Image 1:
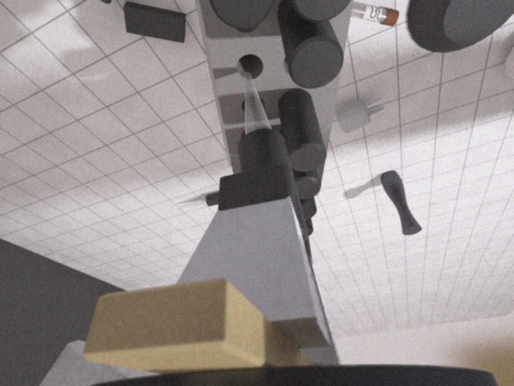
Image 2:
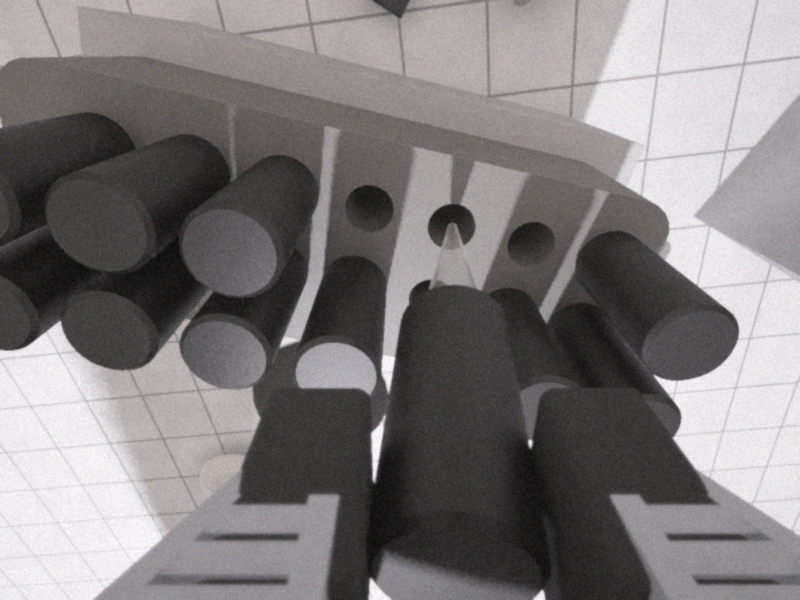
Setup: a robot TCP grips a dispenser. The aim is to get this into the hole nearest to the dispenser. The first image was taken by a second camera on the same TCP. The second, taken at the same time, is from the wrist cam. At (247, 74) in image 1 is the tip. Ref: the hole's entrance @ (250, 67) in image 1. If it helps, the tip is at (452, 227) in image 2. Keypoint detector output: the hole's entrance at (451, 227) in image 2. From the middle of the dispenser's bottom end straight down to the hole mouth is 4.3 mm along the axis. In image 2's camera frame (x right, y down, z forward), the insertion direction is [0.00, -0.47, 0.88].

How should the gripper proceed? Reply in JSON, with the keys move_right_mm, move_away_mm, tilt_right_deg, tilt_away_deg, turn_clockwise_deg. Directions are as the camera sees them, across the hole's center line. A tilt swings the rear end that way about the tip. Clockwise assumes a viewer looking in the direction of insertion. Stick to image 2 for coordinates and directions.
{"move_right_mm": -0.2, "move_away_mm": 1.6, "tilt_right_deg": 6, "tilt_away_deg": -2, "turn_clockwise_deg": 0}
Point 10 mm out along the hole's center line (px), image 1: (250, 79)
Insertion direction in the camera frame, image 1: [-0.05, -0.79, 0.61]
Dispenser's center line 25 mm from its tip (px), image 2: (452, 277)
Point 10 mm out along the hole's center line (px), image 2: (455, 241)
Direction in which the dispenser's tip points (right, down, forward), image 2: [0.09, -0.53, 0.85]
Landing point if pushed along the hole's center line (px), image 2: (450, 221)
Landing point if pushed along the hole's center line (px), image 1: (246, 68)
